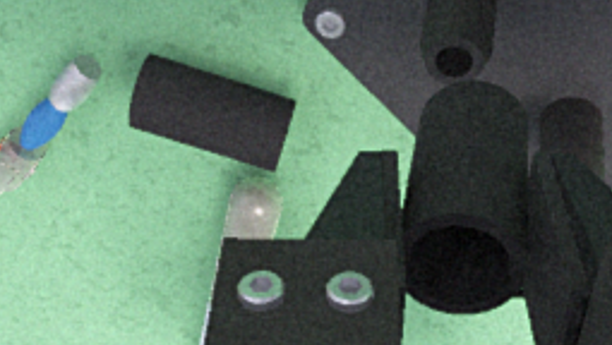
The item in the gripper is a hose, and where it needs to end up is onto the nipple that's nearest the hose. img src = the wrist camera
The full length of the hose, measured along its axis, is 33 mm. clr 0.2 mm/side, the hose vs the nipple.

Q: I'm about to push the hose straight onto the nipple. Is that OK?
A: Not yet. Tilt the hose's rear end 9° to the far side, pivoting on its leading end. Move the hose 4 mm left. Then push it straight on.
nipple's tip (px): [454, 61]
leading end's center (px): [472, 128]
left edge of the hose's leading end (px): [419, 122]
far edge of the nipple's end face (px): [451, 85]
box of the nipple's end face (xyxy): [424, 36, 483, 85]
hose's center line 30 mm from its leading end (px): [460, 251]
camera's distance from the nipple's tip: 14.6 cm
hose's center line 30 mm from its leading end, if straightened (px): [457, 277]
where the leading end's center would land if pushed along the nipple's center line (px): [479, 62]
